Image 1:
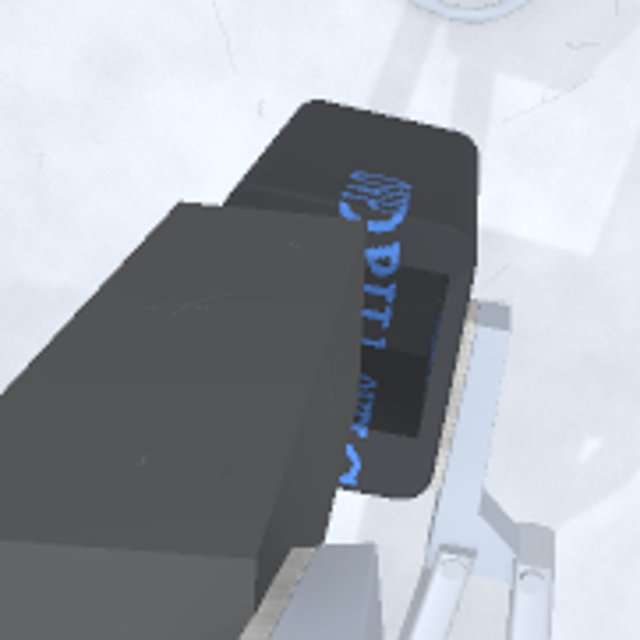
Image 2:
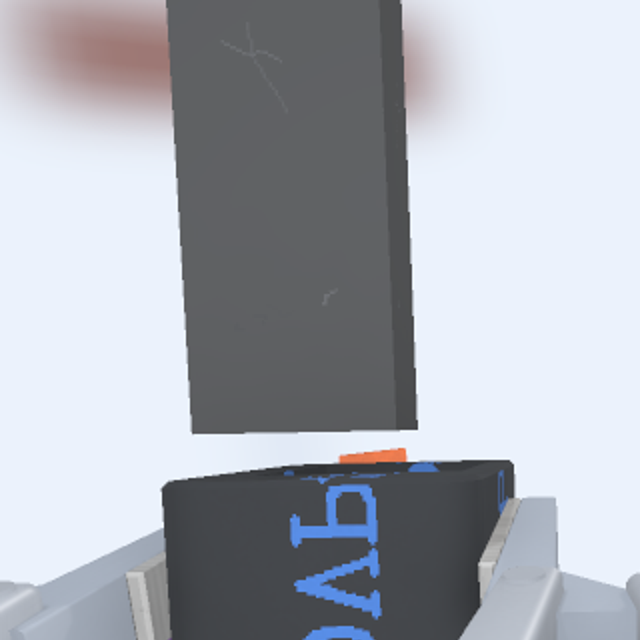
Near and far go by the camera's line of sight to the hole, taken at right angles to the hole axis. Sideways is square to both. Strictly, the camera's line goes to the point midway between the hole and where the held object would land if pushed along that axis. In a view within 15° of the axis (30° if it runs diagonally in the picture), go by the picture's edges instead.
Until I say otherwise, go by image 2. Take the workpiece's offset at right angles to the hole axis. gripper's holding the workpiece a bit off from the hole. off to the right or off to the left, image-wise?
to the left
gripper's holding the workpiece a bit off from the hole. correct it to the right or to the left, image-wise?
to the right
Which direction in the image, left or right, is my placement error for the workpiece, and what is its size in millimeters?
Left, 10.0 mm
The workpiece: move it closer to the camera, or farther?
Closer
